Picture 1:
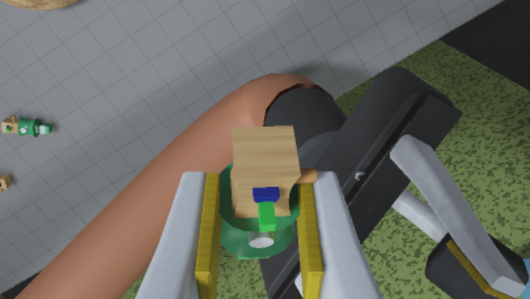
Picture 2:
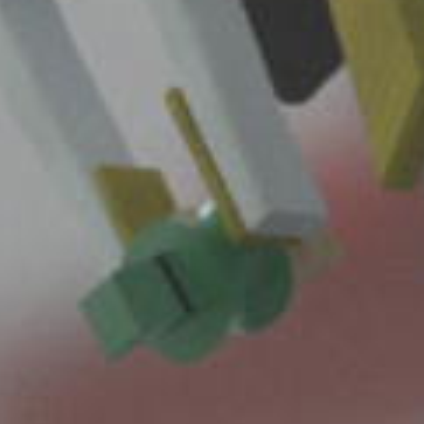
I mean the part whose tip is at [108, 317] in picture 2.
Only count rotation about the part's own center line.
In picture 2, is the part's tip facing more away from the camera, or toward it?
toward
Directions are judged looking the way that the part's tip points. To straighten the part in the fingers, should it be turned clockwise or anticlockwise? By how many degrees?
5° clockwise
